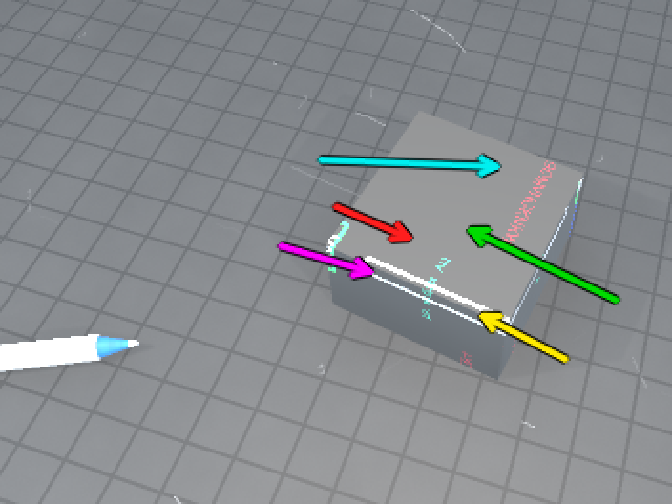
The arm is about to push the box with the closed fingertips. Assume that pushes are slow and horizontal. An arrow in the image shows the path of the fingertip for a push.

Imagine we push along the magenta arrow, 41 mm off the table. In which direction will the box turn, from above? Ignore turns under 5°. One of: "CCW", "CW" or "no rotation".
CCW
